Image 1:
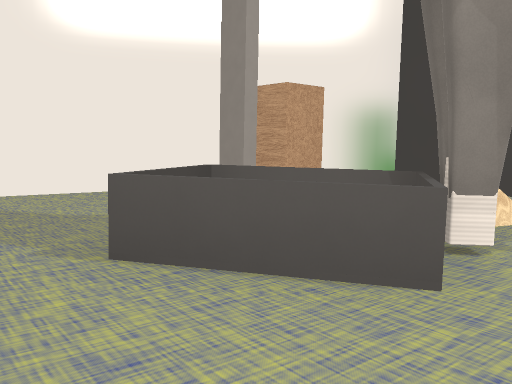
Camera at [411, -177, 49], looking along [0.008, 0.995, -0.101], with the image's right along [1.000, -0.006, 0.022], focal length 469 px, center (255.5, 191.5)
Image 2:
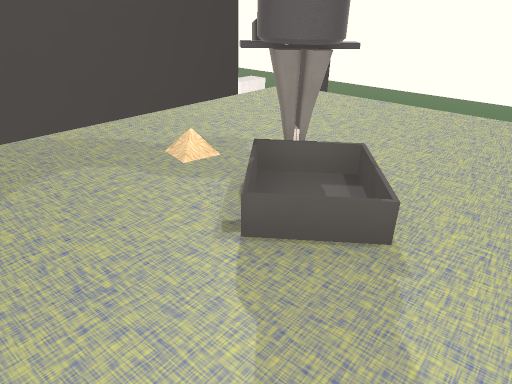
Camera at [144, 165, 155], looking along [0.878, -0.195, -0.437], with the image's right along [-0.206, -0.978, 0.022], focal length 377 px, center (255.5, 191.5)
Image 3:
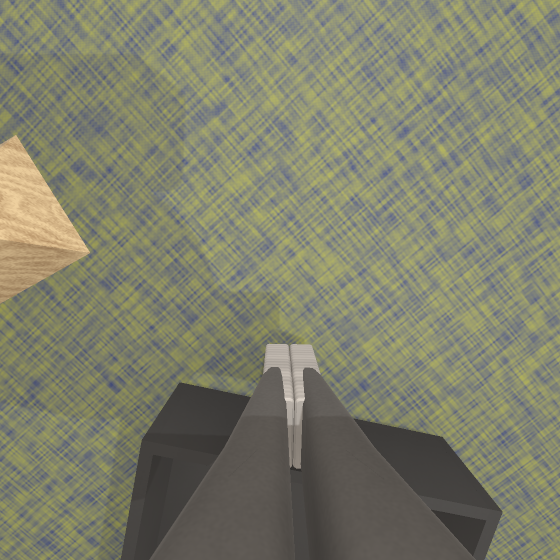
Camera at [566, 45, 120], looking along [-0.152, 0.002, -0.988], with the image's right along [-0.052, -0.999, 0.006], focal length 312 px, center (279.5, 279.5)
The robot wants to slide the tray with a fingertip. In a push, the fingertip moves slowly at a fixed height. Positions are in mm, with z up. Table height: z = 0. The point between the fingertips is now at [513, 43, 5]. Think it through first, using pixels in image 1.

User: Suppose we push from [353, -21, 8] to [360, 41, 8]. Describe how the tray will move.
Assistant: Center of mass: [289, 220]
Path: [81, 263] to [143, 230]
Looking along the push, its line passes 68 mm left of the center of mass.
Pushing on the left turns it clockwise.
Answer: It slides, and turns clockwise by about 20° (seen from above).
